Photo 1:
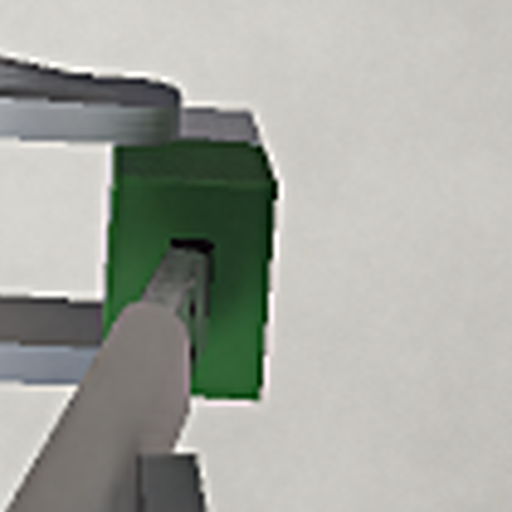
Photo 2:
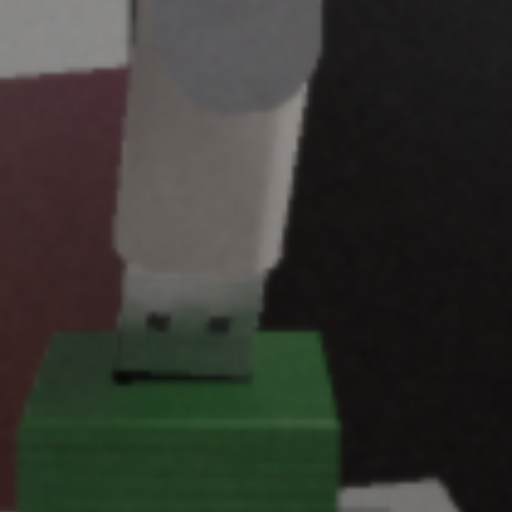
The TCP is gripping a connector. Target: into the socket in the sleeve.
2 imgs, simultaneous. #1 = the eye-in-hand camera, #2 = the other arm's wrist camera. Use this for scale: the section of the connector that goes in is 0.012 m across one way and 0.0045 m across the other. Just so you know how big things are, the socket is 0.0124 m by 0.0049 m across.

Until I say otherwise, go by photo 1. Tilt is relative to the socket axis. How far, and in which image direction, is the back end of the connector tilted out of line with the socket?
21.0° to the left
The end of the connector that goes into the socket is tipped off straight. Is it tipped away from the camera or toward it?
toward
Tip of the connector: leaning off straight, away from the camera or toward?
Toward
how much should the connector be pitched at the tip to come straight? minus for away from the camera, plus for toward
-3.0°
